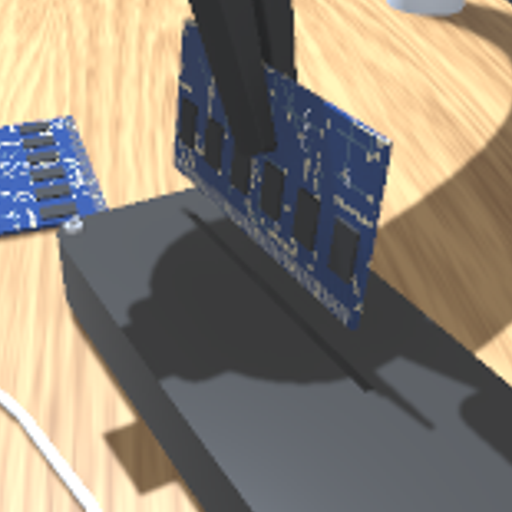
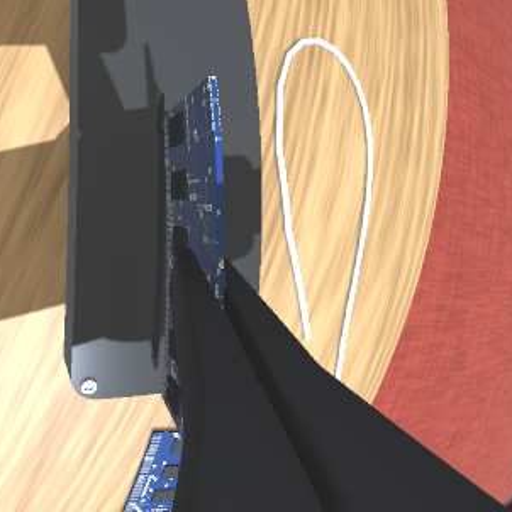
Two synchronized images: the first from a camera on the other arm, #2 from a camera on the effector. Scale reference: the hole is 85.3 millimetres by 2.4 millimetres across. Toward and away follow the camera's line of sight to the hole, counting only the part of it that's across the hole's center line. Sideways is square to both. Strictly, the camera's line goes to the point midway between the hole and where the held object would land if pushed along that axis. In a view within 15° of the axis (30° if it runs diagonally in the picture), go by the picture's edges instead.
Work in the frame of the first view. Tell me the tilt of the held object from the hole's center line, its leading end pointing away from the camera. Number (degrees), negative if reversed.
-2
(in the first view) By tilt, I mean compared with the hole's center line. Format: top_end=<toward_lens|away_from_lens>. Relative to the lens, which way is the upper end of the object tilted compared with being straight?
top_end=away_from_lens
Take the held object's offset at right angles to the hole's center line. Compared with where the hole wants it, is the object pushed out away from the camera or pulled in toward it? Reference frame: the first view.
Pushed out
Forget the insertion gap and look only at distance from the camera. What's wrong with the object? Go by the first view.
Too far from the camera.
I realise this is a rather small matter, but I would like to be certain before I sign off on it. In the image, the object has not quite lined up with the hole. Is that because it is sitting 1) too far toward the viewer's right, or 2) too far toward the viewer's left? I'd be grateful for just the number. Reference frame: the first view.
2
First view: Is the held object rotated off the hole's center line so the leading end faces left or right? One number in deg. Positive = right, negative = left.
-7
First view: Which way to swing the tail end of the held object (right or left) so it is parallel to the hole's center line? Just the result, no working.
left
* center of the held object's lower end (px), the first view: [252, 236]
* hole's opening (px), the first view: [267, 289]
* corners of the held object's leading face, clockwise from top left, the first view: [175, 168], [180, 168], [351, 324], [345, 326]
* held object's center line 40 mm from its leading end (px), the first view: [270, 78]
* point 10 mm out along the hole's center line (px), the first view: [267, 254]
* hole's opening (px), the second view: [161, 229]
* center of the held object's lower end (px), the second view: [169, 263]
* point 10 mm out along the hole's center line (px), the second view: [173, 232]
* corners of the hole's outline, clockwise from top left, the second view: [157, 96], [164, 96], [158, 354], [151, 355]
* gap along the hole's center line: 9.9 mm
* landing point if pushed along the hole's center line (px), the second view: [158, 257]
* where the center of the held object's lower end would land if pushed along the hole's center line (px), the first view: [252, 270]
